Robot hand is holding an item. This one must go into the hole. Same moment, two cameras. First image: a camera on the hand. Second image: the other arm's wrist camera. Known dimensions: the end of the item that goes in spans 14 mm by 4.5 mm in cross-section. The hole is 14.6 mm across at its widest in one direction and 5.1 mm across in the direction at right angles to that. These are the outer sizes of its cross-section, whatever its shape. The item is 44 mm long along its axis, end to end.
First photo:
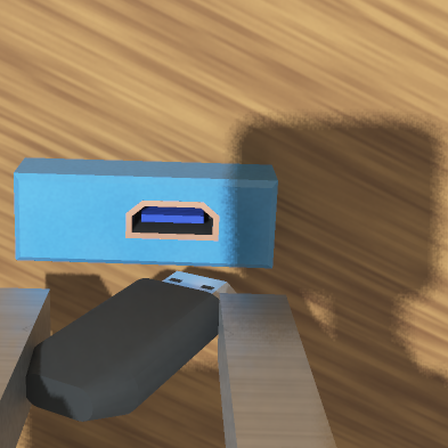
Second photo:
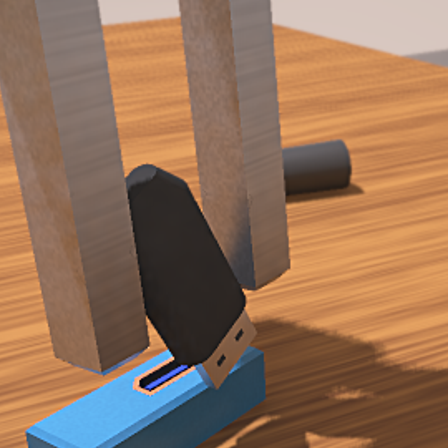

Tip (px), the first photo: (202, 287)
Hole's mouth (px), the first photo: (172, 220)
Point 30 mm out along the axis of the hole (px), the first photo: (169, 287)
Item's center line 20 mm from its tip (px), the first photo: (145, 330)
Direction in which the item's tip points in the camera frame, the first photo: [0.49, -0.22, 0.84]
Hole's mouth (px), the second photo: (167, 372)
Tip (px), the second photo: (229, 358)
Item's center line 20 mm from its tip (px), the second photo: (188, 289)
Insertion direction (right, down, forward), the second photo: [0.04, 0.88, 0.46]
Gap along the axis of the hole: 0.0039 m
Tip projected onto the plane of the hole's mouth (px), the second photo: (230, 376)
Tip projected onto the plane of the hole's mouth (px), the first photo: (201, 279)
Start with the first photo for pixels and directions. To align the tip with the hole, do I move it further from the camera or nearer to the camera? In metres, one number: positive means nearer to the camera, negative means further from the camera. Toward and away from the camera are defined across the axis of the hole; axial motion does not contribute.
+0.0113
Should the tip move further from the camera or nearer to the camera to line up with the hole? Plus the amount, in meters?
0.0113 m nearer
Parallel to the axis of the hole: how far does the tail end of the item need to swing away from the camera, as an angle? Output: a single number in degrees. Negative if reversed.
+1
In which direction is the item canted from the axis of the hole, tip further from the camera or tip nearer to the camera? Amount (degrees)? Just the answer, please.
1 degree further
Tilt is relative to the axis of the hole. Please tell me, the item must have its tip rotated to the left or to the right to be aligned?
To the left.
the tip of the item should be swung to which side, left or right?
left
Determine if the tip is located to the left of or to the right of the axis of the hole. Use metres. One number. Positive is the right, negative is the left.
+0.0052
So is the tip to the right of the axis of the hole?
Yes
